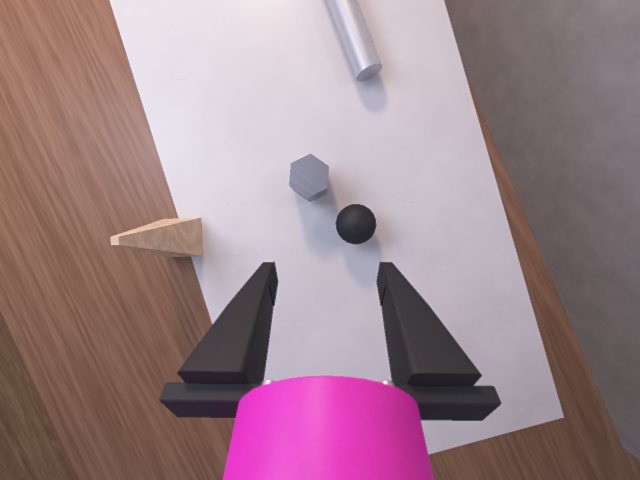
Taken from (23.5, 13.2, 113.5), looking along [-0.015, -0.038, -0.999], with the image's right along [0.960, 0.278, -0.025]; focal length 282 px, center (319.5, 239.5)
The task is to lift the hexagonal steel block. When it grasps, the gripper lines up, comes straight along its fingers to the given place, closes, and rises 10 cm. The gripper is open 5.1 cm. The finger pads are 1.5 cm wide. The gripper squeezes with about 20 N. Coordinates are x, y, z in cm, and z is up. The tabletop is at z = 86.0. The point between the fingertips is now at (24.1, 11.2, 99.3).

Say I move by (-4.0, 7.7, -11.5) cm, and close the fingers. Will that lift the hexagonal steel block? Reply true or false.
true
